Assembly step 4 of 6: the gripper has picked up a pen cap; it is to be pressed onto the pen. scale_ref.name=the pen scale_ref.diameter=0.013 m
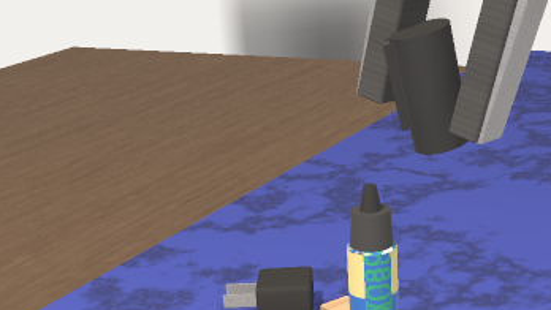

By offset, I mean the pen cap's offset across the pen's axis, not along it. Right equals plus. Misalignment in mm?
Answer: 21.7 mm

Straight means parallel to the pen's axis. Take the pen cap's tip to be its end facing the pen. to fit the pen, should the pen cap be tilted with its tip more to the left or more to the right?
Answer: left

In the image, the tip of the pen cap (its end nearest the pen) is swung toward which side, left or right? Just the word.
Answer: right

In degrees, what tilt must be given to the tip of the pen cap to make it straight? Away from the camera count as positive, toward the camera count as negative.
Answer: -2°

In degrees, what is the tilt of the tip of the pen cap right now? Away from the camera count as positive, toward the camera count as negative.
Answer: +2°

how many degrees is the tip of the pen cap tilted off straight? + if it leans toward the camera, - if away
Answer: -2°

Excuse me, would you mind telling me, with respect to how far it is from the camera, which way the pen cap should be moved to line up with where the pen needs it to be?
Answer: Nearer the camera
